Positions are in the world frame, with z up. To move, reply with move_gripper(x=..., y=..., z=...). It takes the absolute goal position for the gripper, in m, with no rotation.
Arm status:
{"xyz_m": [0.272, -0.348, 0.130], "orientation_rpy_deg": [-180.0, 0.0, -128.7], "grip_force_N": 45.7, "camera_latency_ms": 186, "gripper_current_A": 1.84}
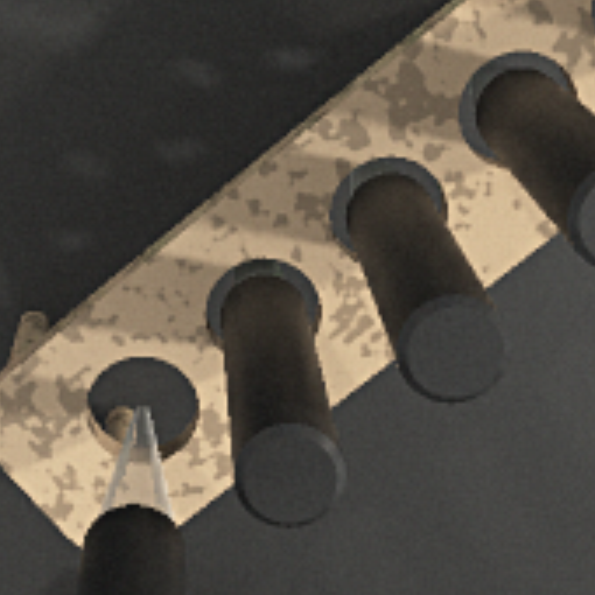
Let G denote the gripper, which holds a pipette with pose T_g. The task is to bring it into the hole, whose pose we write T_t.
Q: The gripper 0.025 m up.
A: move_gripper(x=0.272, y=-0.348, z=0.155)
